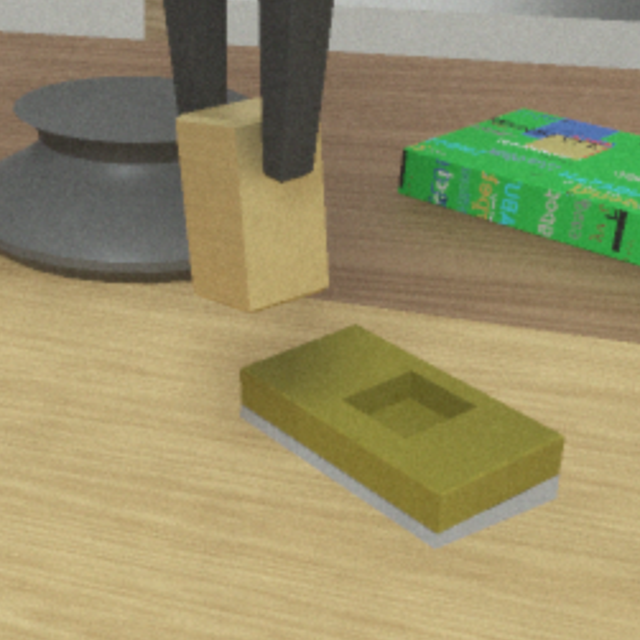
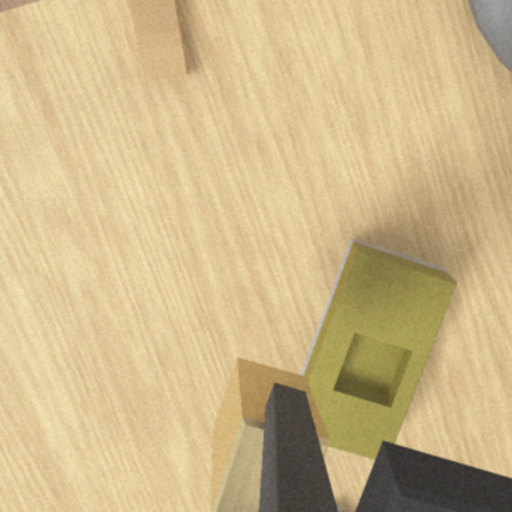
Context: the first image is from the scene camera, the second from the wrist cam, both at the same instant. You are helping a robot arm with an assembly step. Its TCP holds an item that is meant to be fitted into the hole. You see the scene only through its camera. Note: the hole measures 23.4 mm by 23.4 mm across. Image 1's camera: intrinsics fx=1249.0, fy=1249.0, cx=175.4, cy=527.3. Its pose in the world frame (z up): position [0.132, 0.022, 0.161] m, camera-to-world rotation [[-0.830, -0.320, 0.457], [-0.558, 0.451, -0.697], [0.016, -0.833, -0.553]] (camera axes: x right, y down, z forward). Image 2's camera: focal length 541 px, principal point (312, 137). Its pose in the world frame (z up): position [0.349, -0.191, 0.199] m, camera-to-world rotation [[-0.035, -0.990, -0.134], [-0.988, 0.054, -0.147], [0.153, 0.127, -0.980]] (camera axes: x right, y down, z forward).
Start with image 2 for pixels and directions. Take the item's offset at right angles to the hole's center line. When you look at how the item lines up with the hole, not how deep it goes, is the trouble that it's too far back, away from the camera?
No
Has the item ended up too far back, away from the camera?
No
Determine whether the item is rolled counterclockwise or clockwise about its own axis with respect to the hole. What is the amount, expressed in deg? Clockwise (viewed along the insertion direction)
0 deg
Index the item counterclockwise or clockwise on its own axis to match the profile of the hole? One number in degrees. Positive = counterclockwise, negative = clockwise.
0
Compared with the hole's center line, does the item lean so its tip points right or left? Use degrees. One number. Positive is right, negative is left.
-7
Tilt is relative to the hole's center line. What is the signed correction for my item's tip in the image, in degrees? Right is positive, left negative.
7°
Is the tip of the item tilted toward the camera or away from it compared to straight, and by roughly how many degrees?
Away from the camera, 7°
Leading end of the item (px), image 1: (260, 294)
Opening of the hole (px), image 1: (408, 403)
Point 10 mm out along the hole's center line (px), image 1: (411, 367)
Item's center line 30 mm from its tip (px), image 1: (249, 149)
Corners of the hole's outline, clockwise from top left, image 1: (341, 399), (411, 370), (477, 406), (405, 438)
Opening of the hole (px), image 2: (372, 370)
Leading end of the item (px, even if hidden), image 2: (259, 400)
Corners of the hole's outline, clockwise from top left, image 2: (354, 332), (412, 351), (391, 407), (332, 390)
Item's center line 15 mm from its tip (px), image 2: (263, 426)
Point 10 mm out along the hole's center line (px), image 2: (378, 385)
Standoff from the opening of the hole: 42.5 mm
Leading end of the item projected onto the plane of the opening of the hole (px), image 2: (261, 332)
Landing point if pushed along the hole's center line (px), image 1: (262, 461)
